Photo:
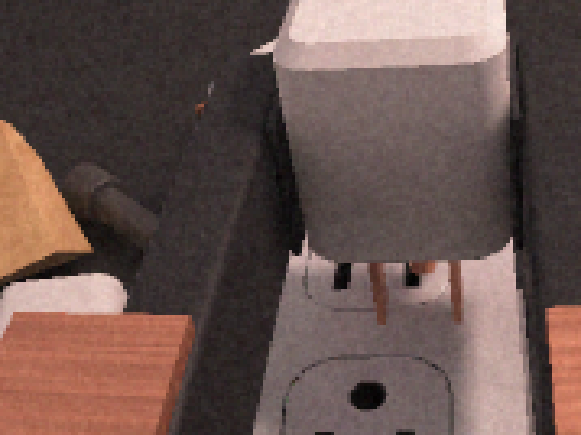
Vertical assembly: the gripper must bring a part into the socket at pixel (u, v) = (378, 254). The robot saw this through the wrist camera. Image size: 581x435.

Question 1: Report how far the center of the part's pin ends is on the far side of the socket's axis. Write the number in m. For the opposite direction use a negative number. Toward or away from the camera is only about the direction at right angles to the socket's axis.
-0.013
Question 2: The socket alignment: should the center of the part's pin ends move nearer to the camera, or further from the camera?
further
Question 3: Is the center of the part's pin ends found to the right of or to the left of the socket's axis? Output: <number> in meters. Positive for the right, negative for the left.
0.007
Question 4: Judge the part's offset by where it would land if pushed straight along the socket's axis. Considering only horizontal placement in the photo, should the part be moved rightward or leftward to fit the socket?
It should be moved leftward.
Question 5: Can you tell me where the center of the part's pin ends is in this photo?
[422, 290]
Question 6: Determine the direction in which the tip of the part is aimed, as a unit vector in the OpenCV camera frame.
[0.05, 0.83, 0.56]
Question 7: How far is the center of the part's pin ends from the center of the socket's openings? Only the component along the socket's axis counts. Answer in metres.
0.002 m
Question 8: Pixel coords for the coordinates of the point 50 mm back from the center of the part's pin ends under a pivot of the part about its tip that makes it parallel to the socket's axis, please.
[394, 35]
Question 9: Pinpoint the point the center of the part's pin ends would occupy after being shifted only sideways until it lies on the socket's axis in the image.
[377, 246]
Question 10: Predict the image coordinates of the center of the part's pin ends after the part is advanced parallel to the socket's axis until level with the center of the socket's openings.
[423, 299]
